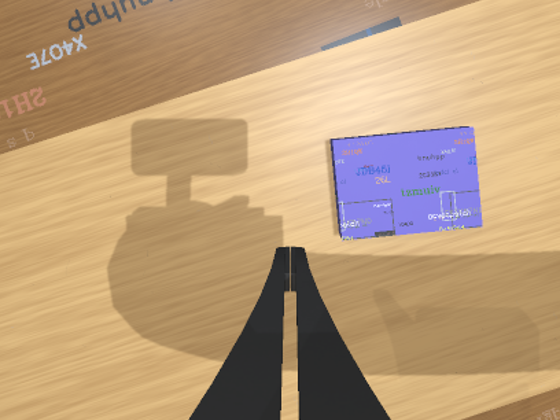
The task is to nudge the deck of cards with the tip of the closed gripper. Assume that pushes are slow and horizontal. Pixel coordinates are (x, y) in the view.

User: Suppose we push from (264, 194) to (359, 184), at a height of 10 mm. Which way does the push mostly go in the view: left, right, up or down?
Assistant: right

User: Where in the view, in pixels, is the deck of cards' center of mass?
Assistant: (404, 181)

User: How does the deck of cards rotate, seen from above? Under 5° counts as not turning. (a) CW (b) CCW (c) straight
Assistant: c
